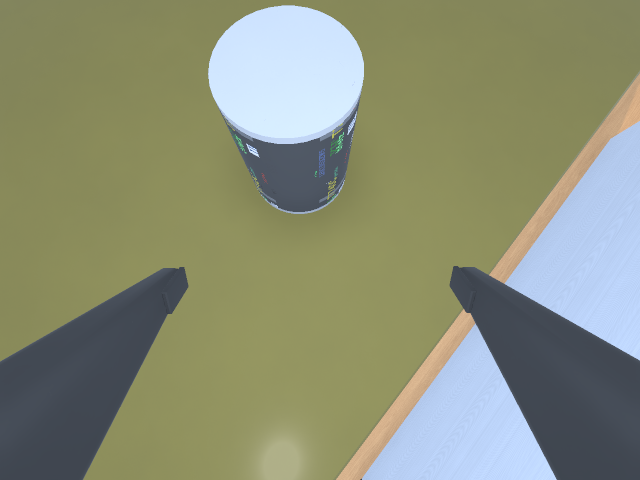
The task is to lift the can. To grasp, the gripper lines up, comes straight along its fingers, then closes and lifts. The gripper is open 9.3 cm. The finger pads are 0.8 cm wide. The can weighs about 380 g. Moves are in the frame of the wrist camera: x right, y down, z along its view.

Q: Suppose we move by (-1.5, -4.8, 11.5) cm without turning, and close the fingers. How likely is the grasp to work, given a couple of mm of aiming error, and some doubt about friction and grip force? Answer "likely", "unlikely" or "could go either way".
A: unlikely

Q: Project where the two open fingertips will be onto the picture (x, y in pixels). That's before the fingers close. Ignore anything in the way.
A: (232, 190) and (364, 190)
